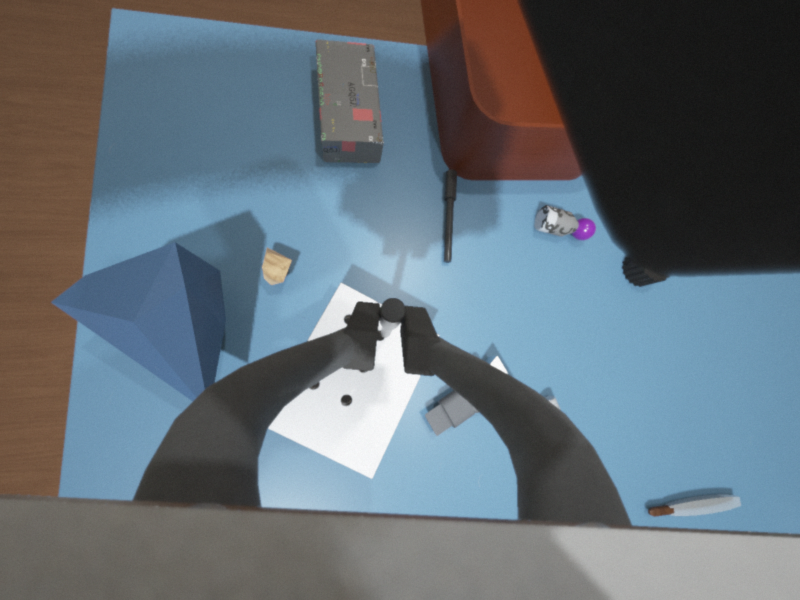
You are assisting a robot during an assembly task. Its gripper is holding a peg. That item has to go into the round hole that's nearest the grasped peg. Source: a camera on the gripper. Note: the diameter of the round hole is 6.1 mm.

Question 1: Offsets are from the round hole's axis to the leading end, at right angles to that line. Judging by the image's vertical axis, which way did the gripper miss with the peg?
Up
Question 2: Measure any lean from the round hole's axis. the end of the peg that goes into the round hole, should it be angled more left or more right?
left
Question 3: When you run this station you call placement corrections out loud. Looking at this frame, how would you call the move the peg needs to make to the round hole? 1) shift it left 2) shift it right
1
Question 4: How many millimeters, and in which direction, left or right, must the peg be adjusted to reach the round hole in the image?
2.3 mm, left
